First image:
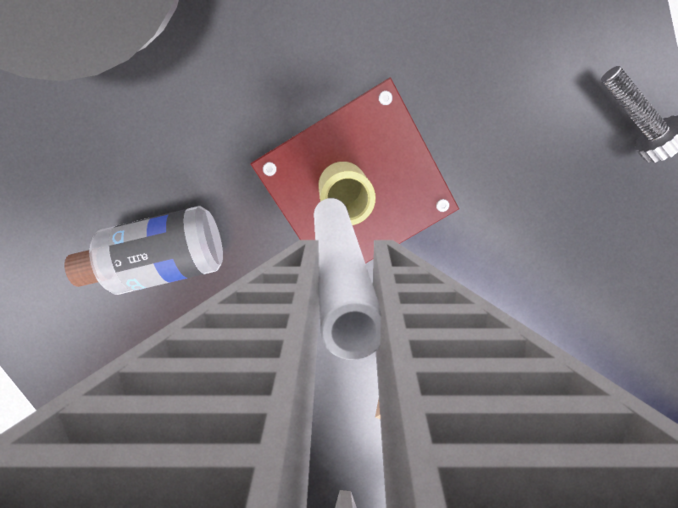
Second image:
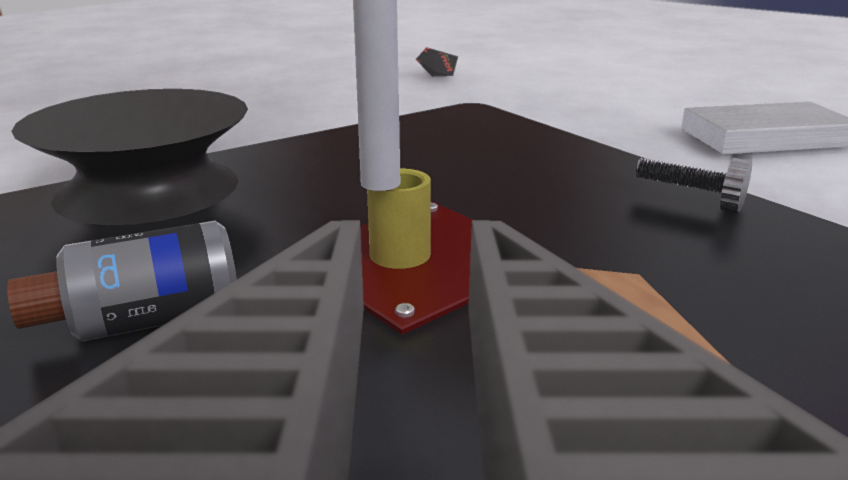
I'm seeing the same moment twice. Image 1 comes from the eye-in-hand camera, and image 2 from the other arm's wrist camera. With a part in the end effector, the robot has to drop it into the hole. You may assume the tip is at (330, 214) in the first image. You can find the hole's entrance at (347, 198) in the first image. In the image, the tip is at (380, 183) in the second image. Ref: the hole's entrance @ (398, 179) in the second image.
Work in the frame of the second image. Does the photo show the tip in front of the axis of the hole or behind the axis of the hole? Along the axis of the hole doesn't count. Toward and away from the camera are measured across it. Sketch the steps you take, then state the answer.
The second image: tip at (380, 183), hole at (398, 179)
The first image: tip at (330, 214), hole at (347, 198)
Let g be the gap along the axis, d the offset away from the second image's camera, and s the offset to the right in the second image
s ≈ -5.4 mm
In the second image it looks -1.0 mm out along the axis: 0.93 g + 0.36 d = -1.0
In the first image it looks 2.9 mm out along the axis: 0.22 g - 0.86 d + 0.46 s = 2.9
Solving: g = 1.2 mm, d = -5.9 mm
Final answer: In front
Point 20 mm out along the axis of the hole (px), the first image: (353, 212)
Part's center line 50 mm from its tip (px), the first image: (340, 262)
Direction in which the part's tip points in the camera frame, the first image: [-0.08, -0.30, 0.95]
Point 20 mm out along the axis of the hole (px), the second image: (397, 114)
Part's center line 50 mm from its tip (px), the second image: (375, 5)
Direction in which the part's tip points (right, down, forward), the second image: [0.01, 0.90, 0.43]
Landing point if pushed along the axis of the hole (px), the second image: (380, 187)
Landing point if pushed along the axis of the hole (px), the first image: (330, 213)

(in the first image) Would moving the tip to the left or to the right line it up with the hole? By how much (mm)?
Right, 6.1 mm

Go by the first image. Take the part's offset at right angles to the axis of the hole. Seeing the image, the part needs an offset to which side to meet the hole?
The right
